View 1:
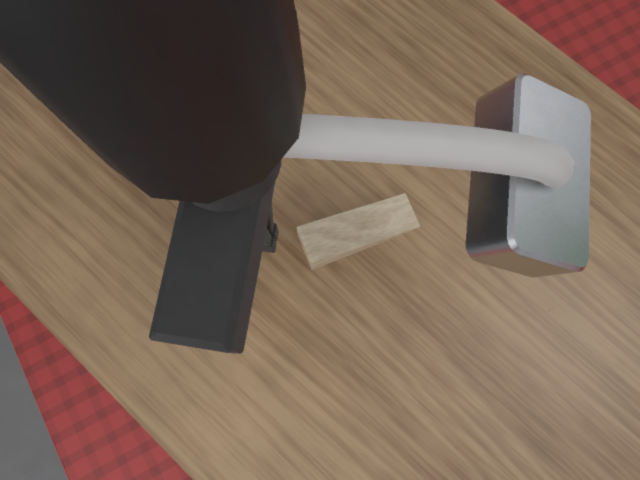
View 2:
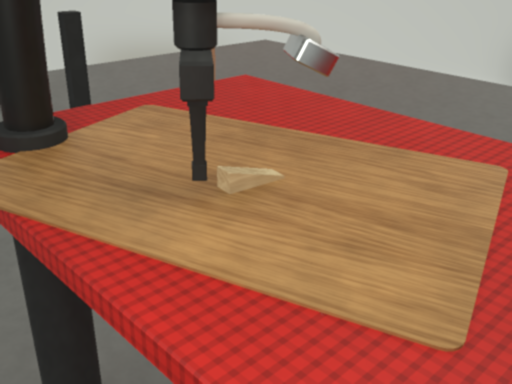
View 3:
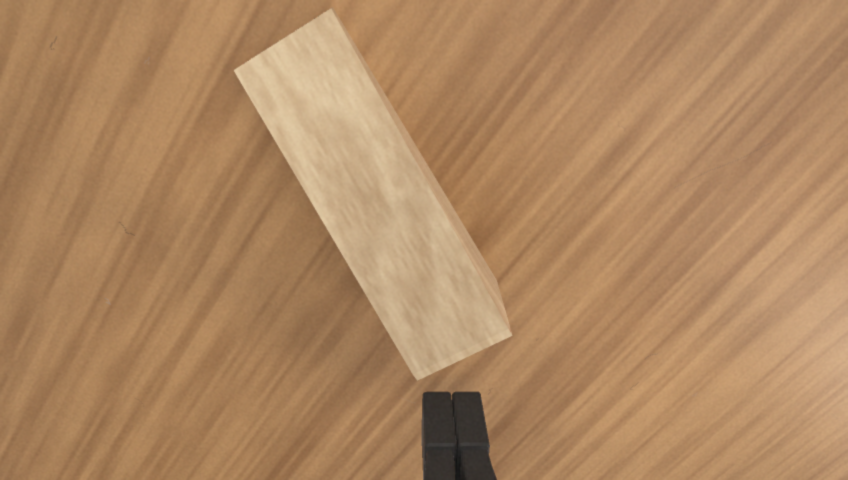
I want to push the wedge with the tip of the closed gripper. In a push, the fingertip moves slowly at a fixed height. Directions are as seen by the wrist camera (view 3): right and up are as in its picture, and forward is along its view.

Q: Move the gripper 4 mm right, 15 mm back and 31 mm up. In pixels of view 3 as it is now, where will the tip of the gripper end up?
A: (471, 295)

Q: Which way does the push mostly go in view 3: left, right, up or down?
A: up

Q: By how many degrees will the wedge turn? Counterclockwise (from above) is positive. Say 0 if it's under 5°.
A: 13
